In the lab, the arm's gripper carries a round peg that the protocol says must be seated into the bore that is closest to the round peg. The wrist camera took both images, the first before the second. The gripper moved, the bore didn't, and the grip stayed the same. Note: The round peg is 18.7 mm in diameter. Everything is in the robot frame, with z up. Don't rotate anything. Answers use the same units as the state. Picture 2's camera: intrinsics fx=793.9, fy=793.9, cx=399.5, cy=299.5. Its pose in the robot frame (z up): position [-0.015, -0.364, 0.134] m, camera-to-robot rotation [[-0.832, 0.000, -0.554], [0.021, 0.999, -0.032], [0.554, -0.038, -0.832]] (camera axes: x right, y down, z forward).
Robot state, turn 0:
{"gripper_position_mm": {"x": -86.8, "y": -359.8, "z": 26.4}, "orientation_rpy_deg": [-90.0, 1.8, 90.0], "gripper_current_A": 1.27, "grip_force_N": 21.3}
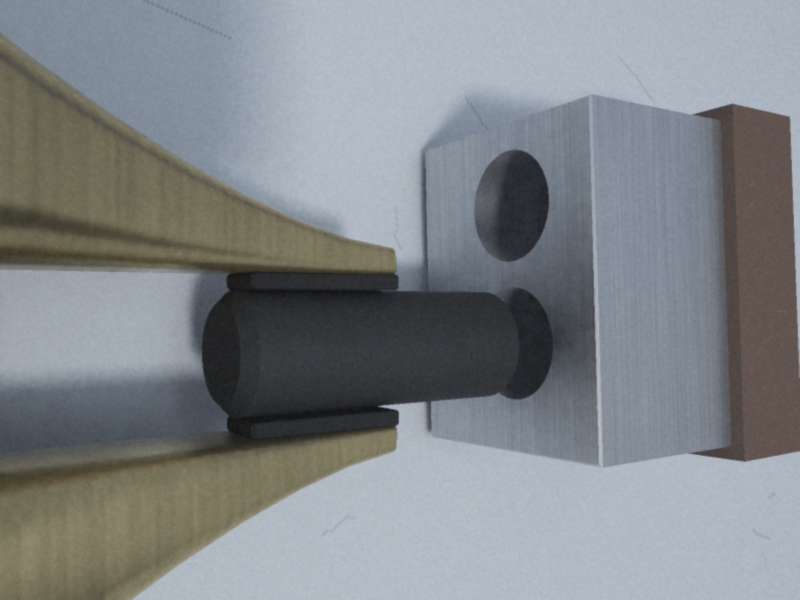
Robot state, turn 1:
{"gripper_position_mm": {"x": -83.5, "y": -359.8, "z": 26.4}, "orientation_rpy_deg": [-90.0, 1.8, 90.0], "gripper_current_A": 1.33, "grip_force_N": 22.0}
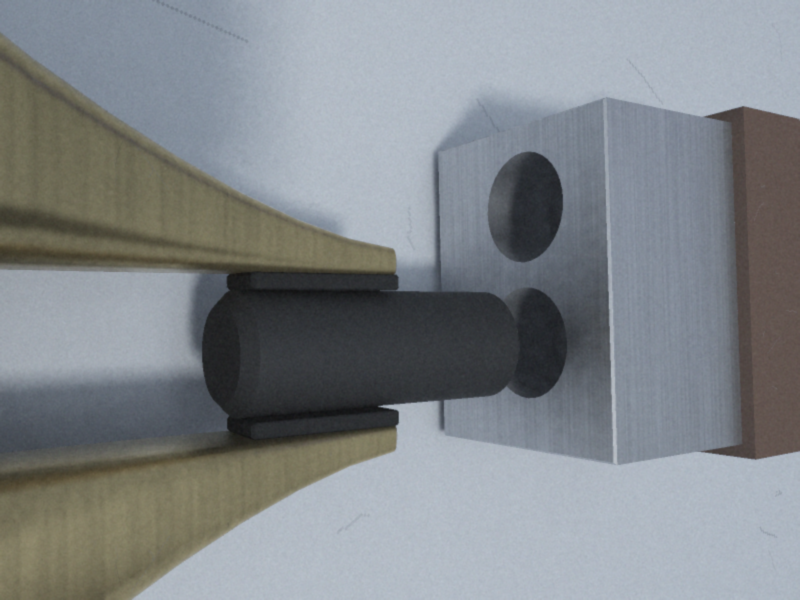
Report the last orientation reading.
[-90.0, 1.8, 90.0]
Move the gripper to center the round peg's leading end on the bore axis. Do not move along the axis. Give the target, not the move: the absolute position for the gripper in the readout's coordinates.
{"x": -83.5, "y": -359.9, "z": 30.4}
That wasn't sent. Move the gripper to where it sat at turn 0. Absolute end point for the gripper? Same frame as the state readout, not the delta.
{"x": -86.8, "y": -359.8, "z": 26.4}
